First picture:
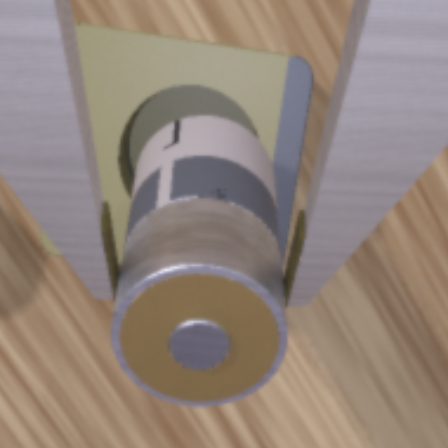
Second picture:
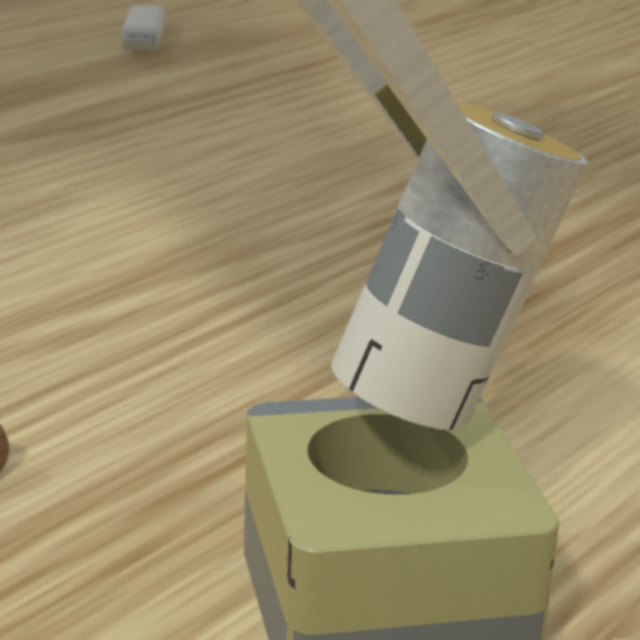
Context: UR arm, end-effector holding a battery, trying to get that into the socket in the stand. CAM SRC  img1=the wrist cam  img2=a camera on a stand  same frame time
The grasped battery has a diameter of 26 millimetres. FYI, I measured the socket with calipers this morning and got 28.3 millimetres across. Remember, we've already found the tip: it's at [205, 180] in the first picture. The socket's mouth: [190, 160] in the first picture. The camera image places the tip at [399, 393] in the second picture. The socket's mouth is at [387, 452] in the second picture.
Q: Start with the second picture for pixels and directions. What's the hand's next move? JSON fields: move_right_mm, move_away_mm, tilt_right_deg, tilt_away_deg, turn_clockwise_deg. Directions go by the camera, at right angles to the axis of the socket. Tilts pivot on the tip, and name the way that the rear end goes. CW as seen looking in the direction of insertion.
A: {"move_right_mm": -1.3, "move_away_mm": -3.9, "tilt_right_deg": -19, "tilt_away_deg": -8, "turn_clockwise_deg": 0}
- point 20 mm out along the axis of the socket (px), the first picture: [186, 171]
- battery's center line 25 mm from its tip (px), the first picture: [202, 251]
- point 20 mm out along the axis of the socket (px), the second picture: [394, 349]
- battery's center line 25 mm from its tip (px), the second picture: [456, 265]
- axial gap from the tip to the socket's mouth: 9.7 mm
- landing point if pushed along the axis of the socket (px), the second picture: [395, 442]
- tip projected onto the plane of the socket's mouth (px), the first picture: [205, 175]
